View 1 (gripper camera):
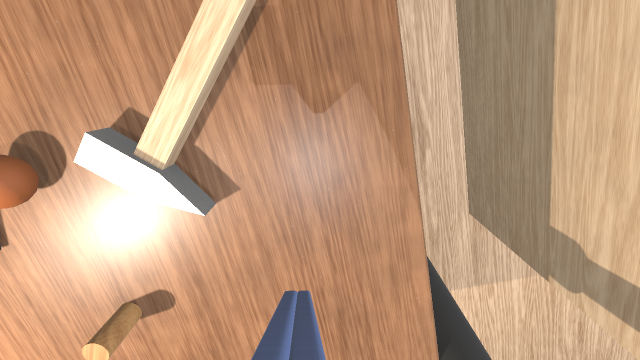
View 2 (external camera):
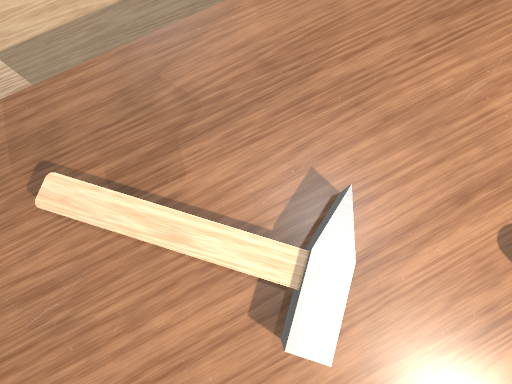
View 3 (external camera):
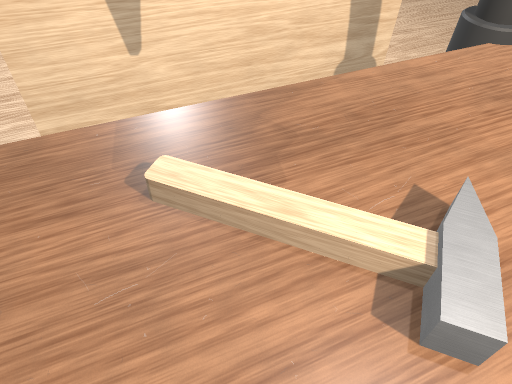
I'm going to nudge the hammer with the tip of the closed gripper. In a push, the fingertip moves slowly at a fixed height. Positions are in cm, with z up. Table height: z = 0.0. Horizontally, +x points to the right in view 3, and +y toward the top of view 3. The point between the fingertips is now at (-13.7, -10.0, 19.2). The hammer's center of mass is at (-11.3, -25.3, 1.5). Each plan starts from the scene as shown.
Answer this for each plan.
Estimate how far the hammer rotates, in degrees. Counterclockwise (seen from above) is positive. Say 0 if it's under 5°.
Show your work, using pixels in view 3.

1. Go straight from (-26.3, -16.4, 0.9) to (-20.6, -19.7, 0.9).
Center of mass: (439, 263)
Path: (208, 168) to (284, 201)
Looking along the push, its line passes 0.2 cm left of the center of mass.
That leaves almost no lever to turn it.
Answer: 0

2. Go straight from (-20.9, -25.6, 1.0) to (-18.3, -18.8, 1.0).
Center of mass: (439, 263)
Path: (283, 270) to (313, 192)
Looking along the push, its line passes 8.9 cm left of the center of mass.
Pushing on the left turns it clockwise.
Answer: -28

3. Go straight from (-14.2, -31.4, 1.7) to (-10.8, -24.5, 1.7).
Center of mass: (439, 263)
Path: (424, 364) to (444, 251)
Looking along the push, its line passes 0.1 cm right of the center of mass.
That leaves almost no lever to turn it.
Answer: 0
